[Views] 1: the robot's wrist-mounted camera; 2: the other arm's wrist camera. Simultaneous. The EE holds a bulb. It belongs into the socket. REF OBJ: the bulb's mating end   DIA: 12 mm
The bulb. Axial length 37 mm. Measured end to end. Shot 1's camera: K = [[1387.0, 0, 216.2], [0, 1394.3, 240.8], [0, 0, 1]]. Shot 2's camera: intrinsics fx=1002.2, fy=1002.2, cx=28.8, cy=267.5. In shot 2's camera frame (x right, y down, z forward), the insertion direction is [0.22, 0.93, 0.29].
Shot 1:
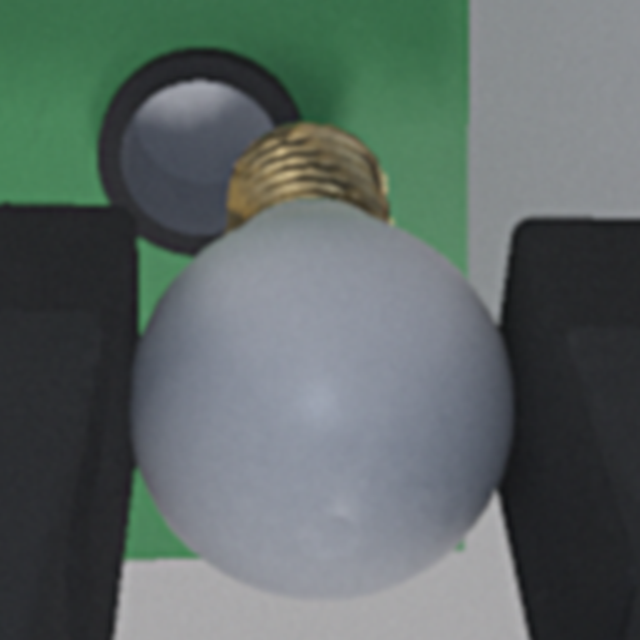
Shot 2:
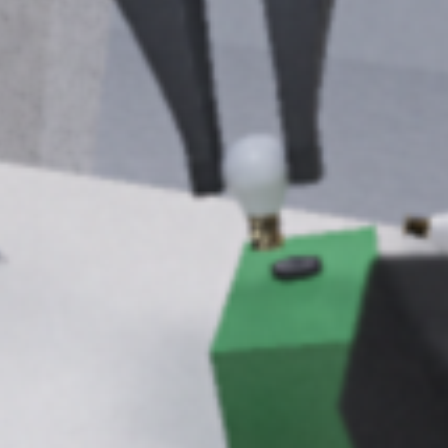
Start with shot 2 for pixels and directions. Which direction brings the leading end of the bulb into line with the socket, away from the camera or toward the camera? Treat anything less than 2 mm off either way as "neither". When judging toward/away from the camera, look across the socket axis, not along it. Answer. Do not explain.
neither

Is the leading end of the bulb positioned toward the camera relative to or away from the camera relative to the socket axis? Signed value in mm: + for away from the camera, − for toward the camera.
1

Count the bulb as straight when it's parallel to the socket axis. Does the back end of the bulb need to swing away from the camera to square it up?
No

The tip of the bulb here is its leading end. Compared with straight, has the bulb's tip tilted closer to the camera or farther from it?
Closer to the camera.
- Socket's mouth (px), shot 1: (201, 160)
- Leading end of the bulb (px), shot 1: (306, 189)
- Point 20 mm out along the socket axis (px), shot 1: (188, 260)
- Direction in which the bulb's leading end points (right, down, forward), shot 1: [0.02, -0.52, 0.85]
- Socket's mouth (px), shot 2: (296, 263)
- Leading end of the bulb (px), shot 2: (267, 248)
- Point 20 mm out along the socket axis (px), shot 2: (286, 205)
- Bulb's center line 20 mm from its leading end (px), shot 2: (259, 188)
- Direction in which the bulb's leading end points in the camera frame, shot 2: [0.18, 0.97, 0.15]
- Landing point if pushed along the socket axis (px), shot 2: (270, 266)
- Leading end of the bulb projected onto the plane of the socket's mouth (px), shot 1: (303, 161)

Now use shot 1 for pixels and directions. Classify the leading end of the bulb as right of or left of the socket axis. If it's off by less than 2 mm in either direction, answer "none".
Right
